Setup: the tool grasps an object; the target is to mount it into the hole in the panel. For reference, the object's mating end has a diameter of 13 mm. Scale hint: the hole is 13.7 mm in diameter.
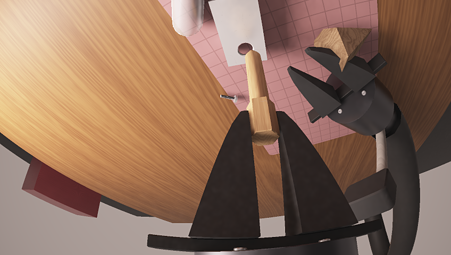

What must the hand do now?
Shift the object 5.2 mm left and 5.2 mm to the far side. Then slide it straight in.
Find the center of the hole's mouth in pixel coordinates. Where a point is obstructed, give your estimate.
(245, 49)
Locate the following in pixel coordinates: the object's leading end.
(251, 52)
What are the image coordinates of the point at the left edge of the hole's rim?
(238, 50)
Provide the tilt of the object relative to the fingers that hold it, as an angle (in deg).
0°
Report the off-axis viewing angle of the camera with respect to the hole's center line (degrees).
33°
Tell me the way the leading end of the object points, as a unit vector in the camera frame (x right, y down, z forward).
[0.00, -0.81, 0.59]
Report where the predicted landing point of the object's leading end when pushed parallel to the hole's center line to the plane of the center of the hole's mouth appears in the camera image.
(250, 44)
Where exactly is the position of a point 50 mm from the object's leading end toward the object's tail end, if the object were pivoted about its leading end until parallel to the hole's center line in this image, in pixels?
(258, 92)
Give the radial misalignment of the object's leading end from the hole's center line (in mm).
7.3 mm
